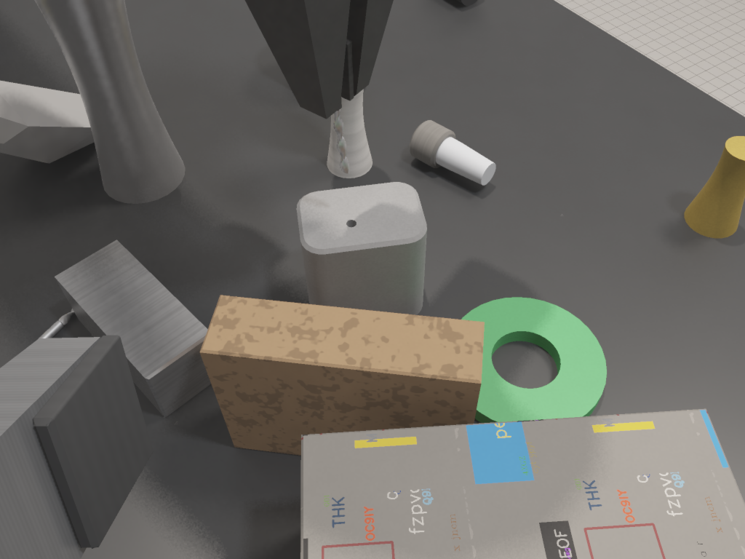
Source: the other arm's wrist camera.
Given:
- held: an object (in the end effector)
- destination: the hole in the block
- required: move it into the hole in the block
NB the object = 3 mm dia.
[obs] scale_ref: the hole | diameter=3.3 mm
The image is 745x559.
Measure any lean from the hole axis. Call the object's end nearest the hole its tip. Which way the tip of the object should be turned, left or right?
It should be turned to the left.

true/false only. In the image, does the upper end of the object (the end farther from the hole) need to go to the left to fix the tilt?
false

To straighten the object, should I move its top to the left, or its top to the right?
Top to the right

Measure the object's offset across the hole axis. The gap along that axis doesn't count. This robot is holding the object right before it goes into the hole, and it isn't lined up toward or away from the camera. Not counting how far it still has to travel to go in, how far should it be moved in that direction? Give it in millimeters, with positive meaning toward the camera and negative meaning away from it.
+4.6 mm

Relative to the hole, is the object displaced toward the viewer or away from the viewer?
Away from the viewer

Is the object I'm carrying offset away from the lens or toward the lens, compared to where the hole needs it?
It's offset away from the lens.

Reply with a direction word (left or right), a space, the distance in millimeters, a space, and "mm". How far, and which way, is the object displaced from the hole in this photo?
left 0.9 mm

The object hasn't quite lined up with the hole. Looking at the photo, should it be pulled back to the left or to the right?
It should be pulled back to the right.
